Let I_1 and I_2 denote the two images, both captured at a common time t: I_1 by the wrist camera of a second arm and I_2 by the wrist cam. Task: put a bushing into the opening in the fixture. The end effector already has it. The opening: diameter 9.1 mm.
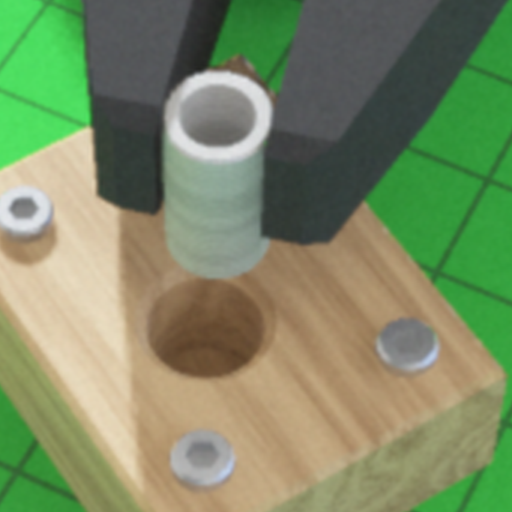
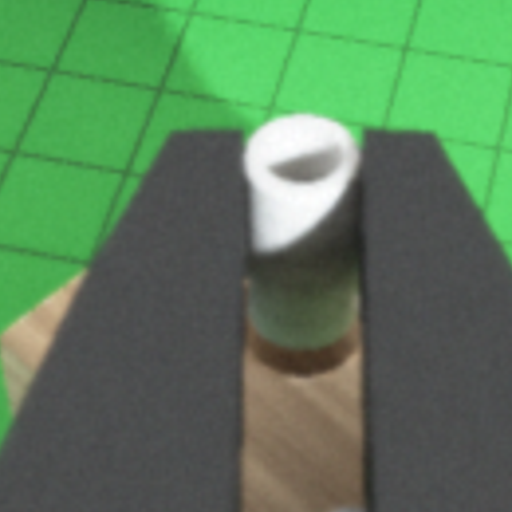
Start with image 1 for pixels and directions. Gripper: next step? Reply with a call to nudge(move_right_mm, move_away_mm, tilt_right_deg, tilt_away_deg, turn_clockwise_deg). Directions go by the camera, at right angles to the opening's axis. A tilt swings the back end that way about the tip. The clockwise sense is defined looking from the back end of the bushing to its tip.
nudge(-0.8, -3.5, 1, 3, 0)
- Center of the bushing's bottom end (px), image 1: (217, 233)
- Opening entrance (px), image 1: (205, 321)
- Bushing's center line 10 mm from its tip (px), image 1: (217, 159)
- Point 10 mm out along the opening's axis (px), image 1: (206, 245)
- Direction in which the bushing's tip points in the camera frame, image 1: [-0.02, 0.60, 0.80]
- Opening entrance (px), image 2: (302, 321)
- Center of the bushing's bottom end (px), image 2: (302, 306)
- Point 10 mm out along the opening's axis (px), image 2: (302, 237)
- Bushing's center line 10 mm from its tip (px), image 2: (302, 211)
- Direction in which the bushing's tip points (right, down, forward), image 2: [0.01, 0.73, 0.68]
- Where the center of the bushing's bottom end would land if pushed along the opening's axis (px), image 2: (302, 359)
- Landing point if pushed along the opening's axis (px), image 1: (216, 283)
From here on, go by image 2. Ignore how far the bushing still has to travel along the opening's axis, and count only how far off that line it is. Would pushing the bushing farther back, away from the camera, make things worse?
No
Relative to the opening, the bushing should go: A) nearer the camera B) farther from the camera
B
